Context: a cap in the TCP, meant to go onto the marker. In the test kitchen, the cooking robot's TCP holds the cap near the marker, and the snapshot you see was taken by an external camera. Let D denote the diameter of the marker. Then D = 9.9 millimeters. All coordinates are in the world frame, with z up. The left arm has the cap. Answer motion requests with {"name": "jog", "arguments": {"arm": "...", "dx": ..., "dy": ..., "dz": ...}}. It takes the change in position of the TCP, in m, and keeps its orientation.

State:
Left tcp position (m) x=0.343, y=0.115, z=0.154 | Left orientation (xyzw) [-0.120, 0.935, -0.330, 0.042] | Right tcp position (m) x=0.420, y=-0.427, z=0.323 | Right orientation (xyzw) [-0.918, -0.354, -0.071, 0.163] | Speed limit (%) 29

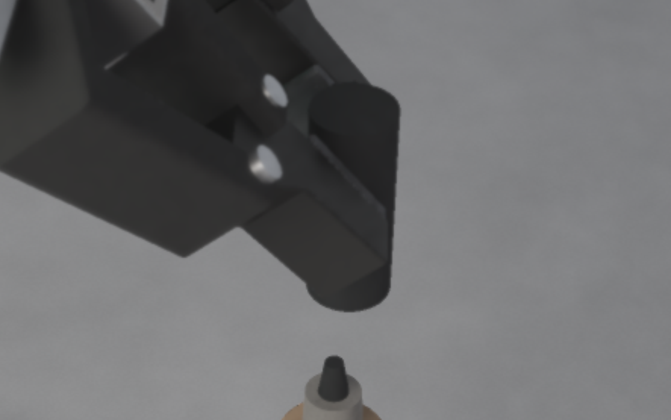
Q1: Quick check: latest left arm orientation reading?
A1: [-0.120, 0.935, -0.330, 0.042]
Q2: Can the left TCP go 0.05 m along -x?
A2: {"name": "jog", "arguments": {"arm": "left", "dx": -0.050, "dy": 0.000, "dz": 0.000}}
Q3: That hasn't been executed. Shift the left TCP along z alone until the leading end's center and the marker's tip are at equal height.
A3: {"name": "jog", "arguments": {"arm": "left", "dx": 0.000, "dy": 0.000, "dz": -0.016}}
